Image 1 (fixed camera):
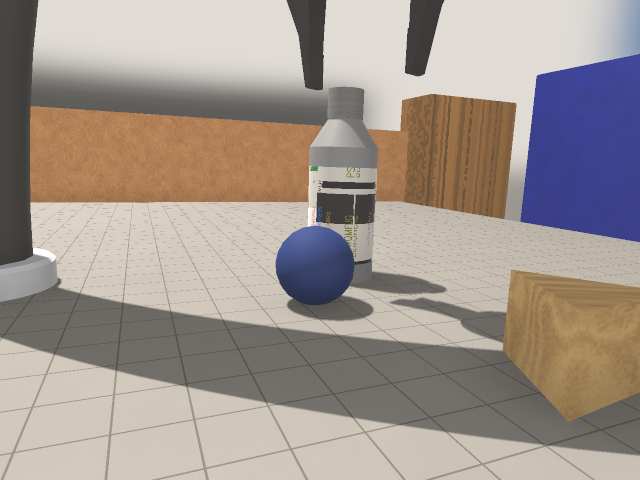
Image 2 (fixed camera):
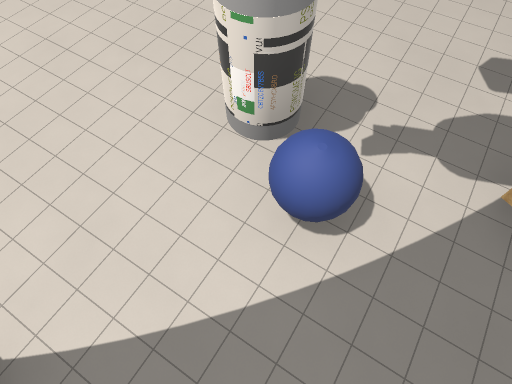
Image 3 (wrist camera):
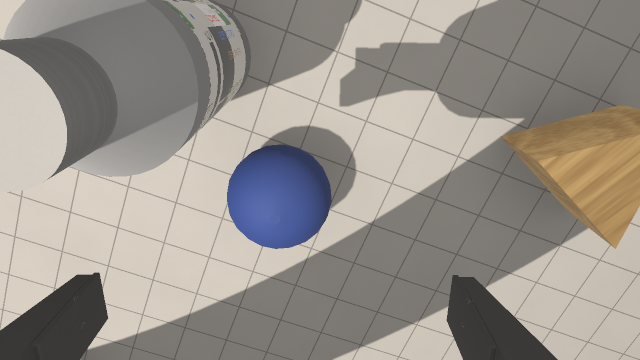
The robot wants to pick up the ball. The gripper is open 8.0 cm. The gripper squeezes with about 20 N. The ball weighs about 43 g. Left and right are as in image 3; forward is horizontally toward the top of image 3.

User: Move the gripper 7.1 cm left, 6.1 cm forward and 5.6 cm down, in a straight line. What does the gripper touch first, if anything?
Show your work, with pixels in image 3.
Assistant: Path of the gripper's tip: (277, 296) to (52, 14)
Height above the table: 14.2 cm to 8.6 cm
After 10.2 cm, a finger hits the bottle at (189, 56).
Answer: The bottle
